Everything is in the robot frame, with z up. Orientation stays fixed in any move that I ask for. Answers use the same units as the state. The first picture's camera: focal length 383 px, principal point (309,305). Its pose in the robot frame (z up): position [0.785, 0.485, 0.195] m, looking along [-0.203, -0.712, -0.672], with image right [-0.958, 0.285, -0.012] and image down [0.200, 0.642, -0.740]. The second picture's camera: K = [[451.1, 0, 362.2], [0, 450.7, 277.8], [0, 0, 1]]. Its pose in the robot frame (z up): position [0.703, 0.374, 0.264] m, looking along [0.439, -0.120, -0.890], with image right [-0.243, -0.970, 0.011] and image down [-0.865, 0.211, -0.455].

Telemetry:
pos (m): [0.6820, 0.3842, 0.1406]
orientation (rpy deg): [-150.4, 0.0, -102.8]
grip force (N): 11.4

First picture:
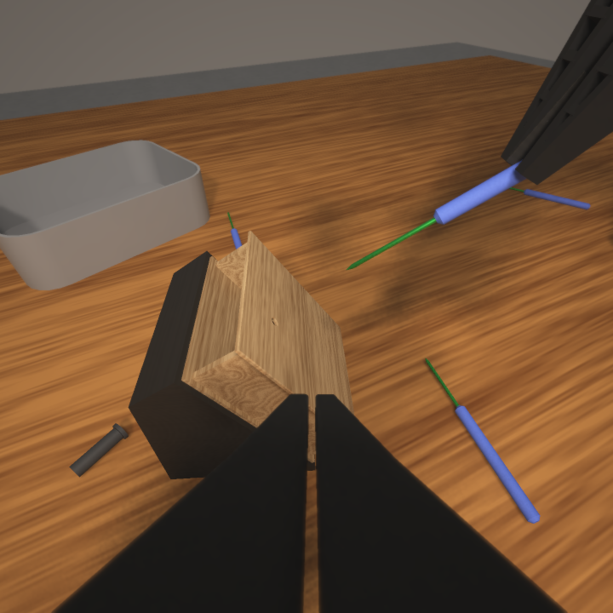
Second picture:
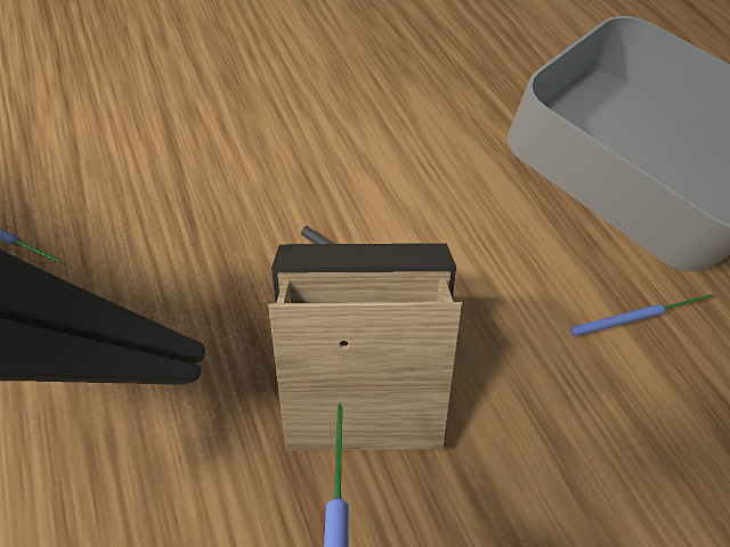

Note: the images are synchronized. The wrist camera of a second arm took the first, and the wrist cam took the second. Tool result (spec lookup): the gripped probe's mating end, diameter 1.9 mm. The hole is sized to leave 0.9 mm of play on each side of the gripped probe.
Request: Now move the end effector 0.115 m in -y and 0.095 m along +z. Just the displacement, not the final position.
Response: [0.0000, -0.1150, 0.0950]
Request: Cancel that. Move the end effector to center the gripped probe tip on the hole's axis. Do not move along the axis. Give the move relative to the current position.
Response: [-0.0034, 0.0003, -0.0051]
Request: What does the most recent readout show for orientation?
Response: [-150.4, 0.0, -102.8]
